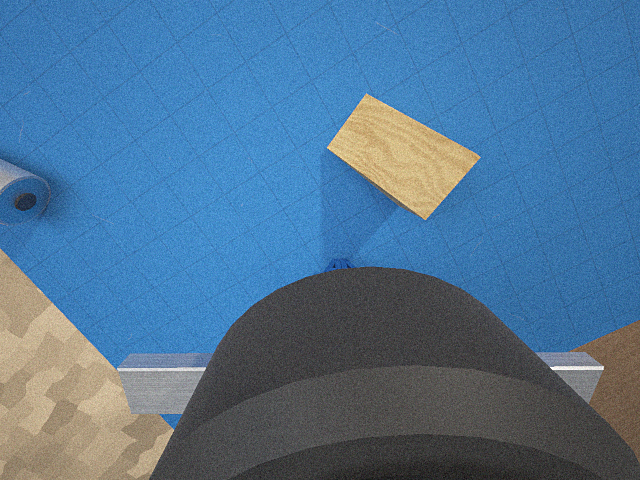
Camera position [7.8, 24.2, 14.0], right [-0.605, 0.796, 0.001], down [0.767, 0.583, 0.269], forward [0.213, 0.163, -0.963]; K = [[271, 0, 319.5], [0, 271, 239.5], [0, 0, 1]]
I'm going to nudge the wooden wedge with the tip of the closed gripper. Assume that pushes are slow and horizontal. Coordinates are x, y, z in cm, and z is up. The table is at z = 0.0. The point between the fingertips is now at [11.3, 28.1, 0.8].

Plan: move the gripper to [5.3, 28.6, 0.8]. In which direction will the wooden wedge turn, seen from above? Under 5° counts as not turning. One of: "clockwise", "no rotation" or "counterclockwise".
counterclockwise

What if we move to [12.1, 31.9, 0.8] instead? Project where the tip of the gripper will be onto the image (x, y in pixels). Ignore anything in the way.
[384, 316]

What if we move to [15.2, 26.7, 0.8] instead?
[275, 306]

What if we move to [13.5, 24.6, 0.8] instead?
[259, 259]
